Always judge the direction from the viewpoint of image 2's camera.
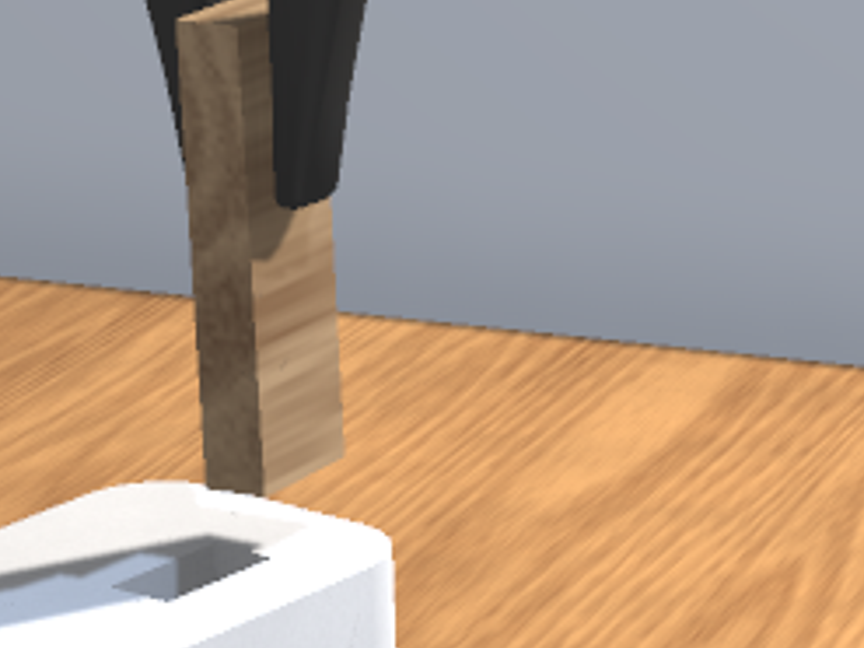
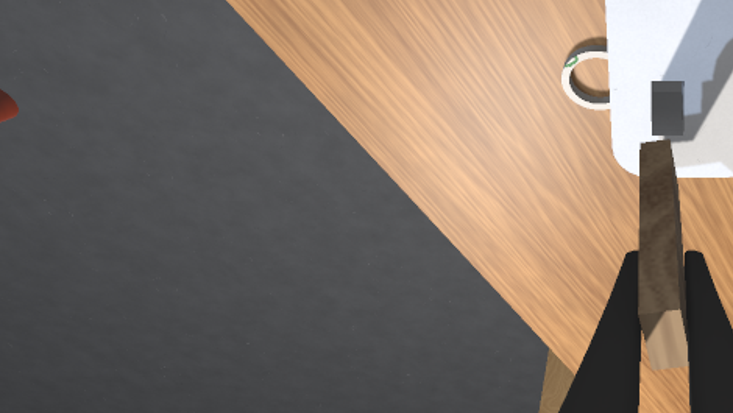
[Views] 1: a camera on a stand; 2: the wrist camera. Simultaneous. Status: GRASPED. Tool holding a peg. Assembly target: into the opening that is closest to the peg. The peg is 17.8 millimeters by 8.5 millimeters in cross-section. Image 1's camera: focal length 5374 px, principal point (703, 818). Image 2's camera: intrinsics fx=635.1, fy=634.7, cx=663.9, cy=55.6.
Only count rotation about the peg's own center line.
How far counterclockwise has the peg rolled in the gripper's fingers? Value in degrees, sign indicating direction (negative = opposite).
8
